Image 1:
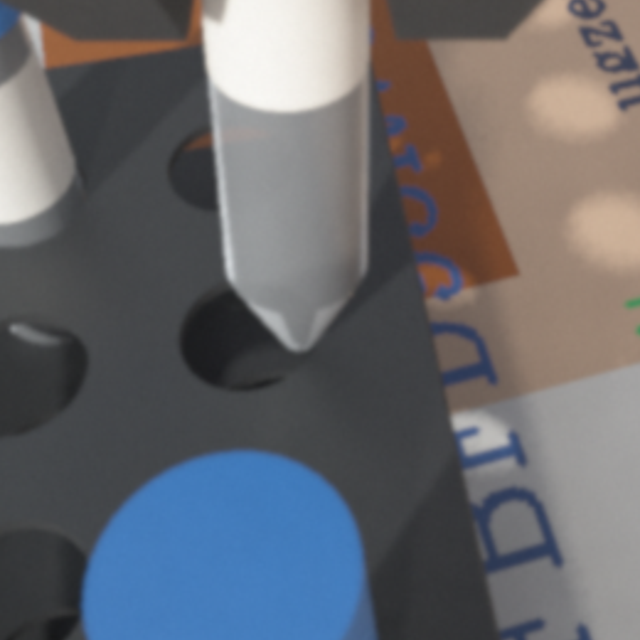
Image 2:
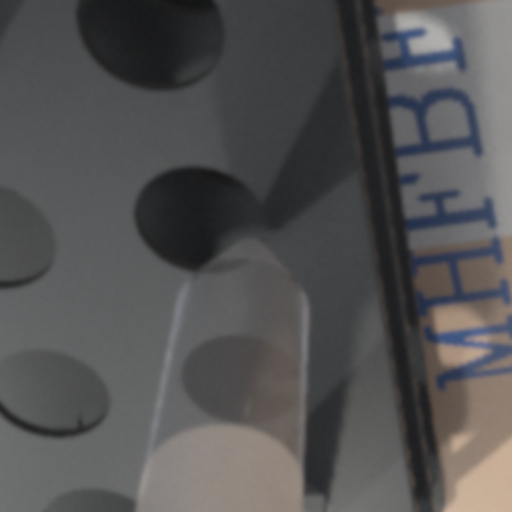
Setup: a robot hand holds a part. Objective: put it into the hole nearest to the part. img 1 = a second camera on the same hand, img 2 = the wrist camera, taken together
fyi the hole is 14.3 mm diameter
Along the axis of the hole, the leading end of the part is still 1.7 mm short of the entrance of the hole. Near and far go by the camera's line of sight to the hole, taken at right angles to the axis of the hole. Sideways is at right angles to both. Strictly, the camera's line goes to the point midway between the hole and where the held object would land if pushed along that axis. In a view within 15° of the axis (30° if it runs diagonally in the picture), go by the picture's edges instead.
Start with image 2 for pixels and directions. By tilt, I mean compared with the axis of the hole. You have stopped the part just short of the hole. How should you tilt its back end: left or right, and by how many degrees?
Left, 4°

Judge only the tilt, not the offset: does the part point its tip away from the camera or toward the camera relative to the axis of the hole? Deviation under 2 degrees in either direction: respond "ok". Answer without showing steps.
away

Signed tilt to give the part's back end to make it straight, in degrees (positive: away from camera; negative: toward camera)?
+4°

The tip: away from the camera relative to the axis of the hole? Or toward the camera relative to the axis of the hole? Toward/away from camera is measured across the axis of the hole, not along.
away

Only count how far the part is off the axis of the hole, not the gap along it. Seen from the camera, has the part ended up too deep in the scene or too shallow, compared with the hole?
Too deep
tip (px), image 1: [300, 337]
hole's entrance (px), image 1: [249, 330]
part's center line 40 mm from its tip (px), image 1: [287, 29]
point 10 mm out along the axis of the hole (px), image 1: [235, 271]
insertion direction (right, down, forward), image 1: [0.01, 0.71, 0.71]
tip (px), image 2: [250, 250]
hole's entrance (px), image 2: [201, 221]
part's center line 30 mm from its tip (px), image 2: [229, 429]
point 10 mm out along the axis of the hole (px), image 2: [184, 276]
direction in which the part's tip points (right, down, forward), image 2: [-0.13, -0.53, 0.84]
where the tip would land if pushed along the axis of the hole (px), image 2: [252, 241]
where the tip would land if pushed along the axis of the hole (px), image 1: [302, 346]

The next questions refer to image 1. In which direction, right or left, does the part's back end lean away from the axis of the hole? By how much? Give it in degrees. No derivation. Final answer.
right, 5 degrees

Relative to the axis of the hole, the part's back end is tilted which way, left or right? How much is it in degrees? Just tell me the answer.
right, 5 degrees
